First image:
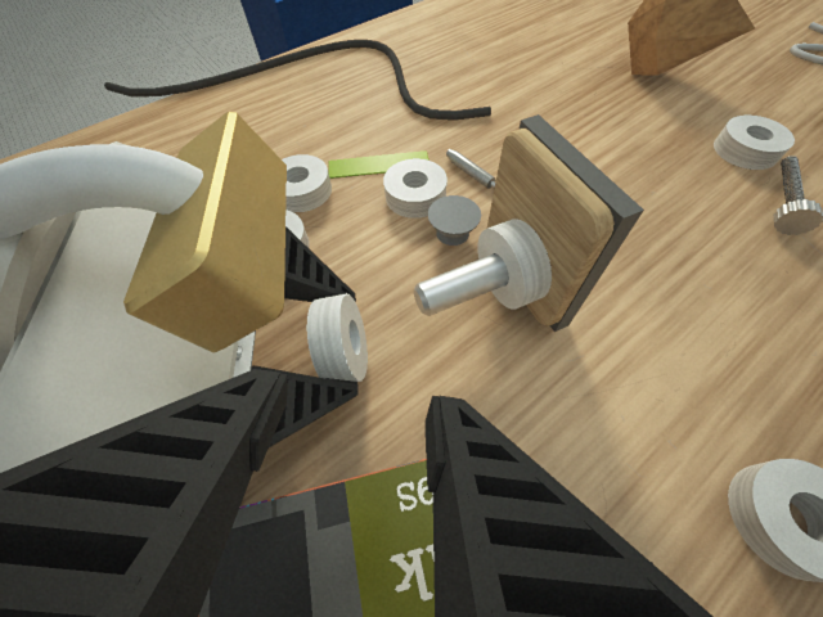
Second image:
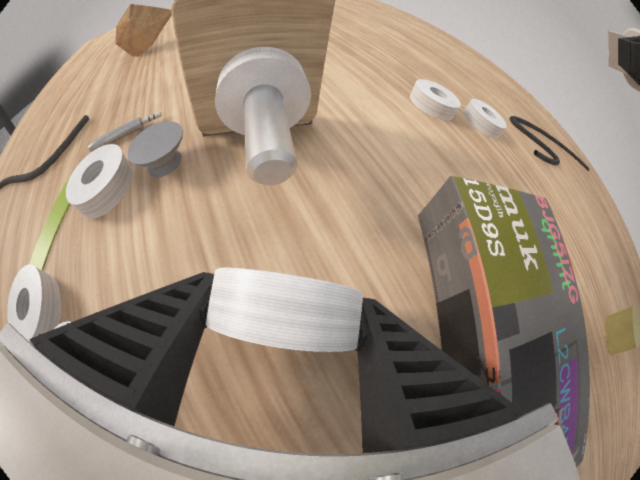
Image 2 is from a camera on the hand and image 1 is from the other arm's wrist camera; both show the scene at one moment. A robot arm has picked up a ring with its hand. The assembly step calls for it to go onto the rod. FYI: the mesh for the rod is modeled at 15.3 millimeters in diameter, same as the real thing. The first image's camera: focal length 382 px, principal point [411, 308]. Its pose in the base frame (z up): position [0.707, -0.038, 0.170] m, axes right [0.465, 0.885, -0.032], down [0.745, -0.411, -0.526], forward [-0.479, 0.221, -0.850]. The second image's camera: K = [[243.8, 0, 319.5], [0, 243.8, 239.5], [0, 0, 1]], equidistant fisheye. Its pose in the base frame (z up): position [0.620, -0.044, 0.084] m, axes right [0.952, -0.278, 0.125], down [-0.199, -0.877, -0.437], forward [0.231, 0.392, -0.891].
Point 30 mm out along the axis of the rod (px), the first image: [353, 327]
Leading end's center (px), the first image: [355, 337]
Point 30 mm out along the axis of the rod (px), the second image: [289, 272]
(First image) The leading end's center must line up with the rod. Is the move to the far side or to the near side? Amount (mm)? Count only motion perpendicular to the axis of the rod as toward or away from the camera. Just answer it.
Near side, 7.5 mm
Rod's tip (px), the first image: [418, 301]
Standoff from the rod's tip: 30.8 mm
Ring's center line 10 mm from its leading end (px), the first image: [333, 340]
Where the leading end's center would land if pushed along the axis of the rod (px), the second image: [272, 191]
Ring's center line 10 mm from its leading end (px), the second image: [283, 322]
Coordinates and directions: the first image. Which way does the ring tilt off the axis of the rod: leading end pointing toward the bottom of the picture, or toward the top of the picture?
Down
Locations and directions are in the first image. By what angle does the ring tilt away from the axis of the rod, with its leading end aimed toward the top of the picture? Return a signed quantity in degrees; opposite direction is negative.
-12
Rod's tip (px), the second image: [272, 173]
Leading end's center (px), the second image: [288, 285]
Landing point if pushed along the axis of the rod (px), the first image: [418, 311]
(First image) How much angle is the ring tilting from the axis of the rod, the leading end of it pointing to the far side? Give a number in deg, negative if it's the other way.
-18
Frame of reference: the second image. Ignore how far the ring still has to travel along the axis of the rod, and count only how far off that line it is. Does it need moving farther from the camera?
No.
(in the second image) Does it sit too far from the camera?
Yes.
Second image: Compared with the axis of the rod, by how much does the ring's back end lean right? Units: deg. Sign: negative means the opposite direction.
-19
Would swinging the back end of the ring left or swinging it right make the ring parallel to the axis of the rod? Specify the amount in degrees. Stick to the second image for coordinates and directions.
Right, 19 deg
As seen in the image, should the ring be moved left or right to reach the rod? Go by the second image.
Right
